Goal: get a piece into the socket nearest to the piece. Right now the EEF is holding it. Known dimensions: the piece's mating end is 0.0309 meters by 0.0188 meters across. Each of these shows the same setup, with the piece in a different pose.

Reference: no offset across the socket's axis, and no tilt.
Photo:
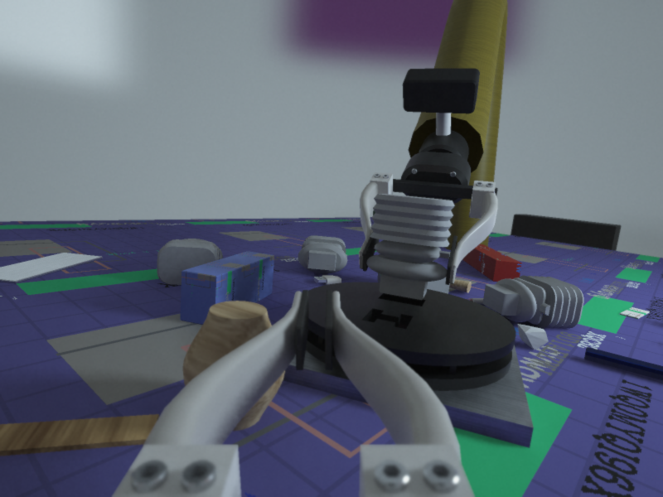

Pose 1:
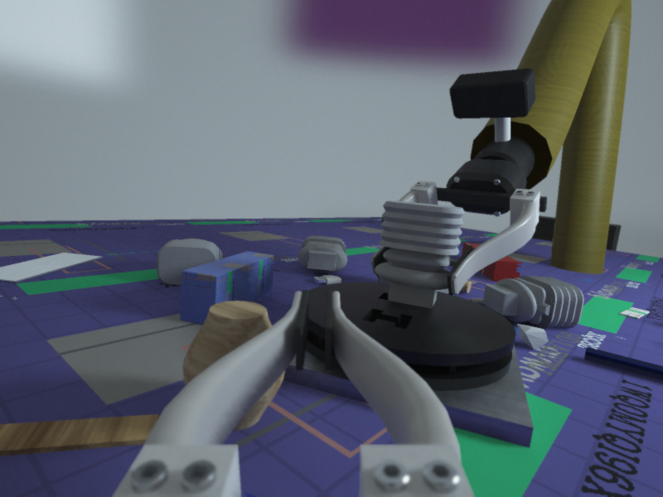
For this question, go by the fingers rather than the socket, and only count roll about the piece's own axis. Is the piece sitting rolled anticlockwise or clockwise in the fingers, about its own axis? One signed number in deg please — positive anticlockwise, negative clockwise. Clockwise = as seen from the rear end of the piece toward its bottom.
18

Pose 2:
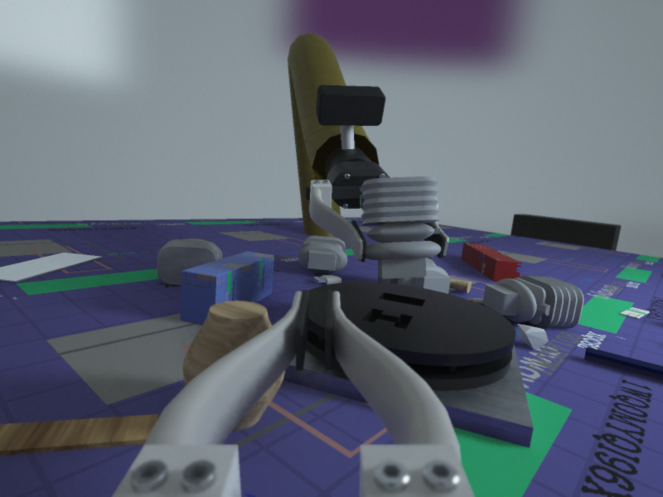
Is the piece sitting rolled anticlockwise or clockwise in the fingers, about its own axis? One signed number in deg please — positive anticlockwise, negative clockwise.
-8
